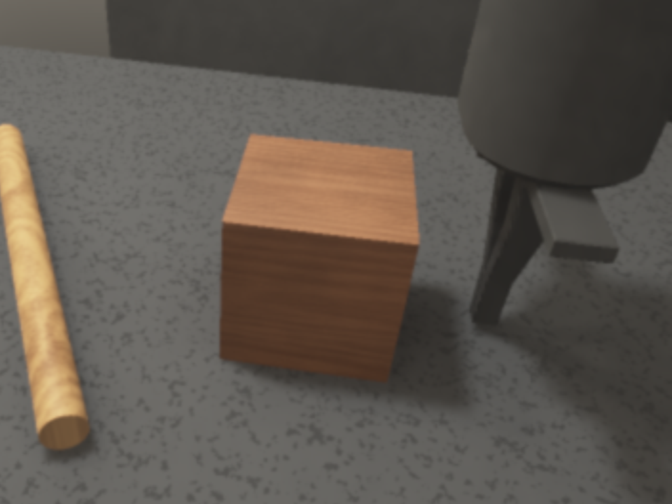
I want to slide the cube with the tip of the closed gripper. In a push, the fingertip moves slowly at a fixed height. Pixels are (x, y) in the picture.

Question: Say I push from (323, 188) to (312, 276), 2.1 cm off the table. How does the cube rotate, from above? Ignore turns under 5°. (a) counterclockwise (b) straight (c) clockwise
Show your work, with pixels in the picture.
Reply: In the picture, it goes mostly down.
The center of mass is at (316, 254). Projected to the push's height, it's at (313, 276).
The push's line passes through the center of mass.
Pushing down, through the center of mass, slides it with almost no turn.
Answer: b
